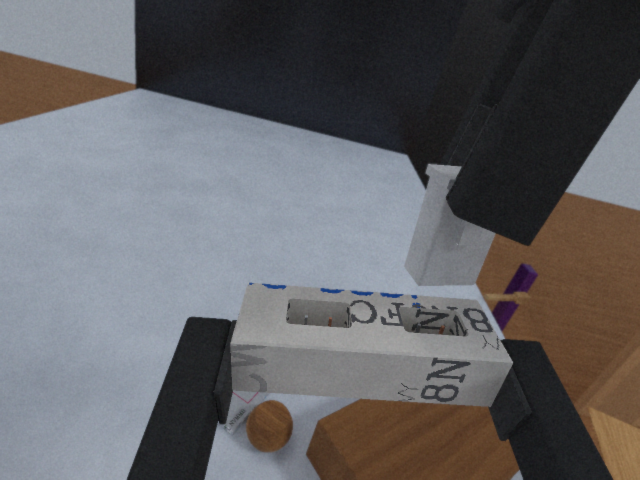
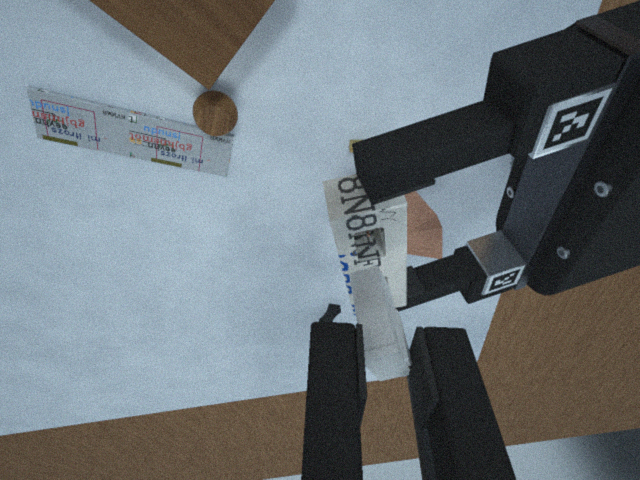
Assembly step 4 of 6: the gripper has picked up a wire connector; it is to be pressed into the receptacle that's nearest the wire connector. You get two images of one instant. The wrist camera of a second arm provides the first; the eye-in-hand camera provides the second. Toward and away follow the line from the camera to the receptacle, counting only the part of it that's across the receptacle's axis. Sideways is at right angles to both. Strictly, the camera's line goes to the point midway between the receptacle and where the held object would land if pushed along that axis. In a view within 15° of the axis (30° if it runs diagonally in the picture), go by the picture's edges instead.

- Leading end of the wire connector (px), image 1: (438,275)
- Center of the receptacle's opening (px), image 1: (432,321)
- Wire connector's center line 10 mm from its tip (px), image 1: (451,239)
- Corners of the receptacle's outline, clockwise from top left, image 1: (398,306), (457,310), (470,336), (405,332)
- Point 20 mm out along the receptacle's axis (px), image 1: (454,253)
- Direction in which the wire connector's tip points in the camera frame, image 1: [-0.14, 0.87, 0.47]
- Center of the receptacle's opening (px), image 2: (370,245)
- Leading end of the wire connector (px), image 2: (370,281)
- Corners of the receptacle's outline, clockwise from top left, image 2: (352,233), (384,226), (386,256), (358,262)
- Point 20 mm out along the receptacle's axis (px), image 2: (385,303)
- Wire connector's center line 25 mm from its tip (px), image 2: (388,366)
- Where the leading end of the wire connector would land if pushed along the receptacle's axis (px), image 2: (362,248)
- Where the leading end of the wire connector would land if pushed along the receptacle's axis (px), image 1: (426,313)
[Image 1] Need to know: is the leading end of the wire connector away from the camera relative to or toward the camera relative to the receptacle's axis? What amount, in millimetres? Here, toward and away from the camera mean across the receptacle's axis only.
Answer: Away, 1.9 mm
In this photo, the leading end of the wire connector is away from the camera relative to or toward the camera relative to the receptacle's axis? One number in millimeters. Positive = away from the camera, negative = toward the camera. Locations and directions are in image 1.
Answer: 1.9
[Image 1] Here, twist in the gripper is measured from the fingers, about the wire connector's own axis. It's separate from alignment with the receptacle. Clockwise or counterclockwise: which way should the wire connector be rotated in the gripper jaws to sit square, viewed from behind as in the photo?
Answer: Clockwise
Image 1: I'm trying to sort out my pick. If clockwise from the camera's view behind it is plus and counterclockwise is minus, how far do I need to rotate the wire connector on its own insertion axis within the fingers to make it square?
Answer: 25°
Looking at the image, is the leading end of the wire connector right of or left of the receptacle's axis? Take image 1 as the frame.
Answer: Left
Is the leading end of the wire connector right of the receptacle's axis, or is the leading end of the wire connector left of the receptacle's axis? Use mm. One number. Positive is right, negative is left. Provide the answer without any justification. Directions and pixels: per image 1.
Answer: -1.9
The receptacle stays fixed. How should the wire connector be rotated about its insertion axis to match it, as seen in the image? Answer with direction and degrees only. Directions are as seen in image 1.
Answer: clockwise 12 degrees
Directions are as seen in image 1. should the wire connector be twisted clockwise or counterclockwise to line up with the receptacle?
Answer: clockwise
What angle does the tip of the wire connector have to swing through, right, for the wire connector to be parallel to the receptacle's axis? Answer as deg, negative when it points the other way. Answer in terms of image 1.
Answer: 2
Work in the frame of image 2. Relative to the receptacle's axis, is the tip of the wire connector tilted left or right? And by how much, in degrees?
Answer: Right, 1°
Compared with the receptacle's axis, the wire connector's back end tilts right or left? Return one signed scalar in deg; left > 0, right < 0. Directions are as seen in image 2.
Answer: 1
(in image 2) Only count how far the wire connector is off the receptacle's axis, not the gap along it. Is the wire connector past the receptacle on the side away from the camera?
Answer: Yes
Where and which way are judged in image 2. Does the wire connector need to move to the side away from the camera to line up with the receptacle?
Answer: No
